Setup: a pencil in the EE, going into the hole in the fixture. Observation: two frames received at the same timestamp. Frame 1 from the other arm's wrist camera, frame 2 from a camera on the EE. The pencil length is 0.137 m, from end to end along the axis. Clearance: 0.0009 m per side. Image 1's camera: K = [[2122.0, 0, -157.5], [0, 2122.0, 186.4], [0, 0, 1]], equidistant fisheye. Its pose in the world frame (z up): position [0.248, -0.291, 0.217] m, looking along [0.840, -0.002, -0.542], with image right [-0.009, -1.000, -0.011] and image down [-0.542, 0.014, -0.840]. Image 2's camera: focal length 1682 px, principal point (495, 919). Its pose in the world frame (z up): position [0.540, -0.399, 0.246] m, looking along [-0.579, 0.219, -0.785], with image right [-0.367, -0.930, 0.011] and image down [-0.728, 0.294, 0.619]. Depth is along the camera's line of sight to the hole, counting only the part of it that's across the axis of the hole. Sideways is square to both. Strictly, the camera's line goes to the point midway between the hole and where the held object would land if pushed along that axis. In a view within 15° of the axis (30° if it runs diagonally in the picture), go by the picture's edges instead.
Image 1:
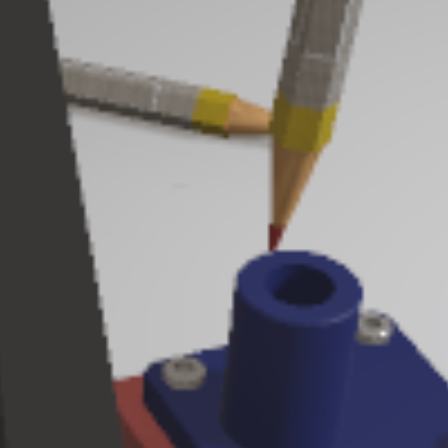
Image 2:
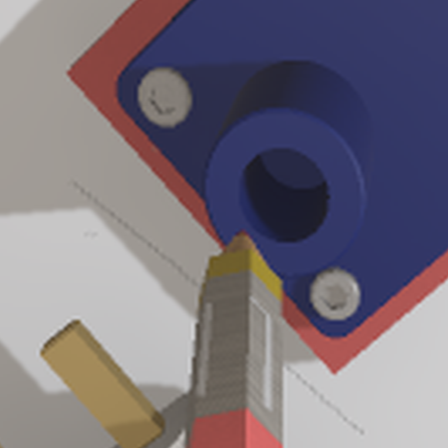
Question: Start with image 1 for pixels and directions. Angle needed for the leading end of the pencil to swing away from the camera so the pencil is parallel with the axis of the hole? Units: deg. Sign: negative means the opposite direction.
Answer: -0.8
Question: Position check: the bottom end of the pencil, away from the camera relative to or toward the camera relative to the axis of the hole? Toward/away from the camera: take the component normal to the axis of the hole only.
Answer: Toward
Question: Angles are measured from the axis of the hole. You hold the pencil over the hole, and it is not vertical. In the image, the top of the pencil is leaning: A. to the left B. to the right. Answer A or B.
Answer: B
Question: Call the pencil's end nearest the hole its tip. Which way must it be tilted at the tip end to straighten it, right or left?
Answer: right
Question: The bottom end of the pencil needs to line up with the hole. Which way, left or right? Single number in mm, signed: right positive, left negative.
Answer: 4.6
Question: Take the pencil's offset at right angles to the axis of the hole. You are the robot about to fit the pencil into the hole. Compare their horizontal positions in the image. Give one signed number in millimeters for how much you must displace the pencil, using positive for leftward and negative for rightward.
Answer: -4.6 mm
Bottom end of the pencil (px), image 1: (272, 249)
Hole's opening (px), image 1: (299, 285)
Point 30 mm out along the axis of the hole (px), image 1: (322, 109)
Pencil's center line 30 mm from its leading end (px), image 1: (313, 73)
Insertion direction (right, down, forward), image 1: [0.01, 0.84, 0.54]
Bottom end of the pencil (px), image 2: (242, 233)
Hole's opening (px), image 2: (283, 196)
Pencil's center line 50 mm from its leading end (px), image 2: (235, 396)
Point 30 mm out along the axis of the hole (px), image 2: (258, 277)
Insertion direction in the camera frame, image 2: [-0.01, -0.62, 0.79]
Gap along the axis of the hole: 6.8 mm
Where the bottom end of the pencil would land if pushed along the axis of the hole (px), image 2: (248, 216)
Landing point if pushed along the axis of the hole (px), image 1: (267, 287)
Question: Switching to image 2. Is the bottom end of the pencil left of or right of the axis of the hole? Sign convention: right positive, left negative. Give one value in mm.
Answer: -3.1
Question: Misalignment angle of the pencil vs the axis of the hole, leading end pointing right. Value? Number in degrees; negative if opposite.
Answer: -4.9
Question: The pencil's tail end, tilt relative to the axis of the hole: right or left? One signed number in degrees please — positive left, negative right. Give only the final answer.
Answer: -4.9
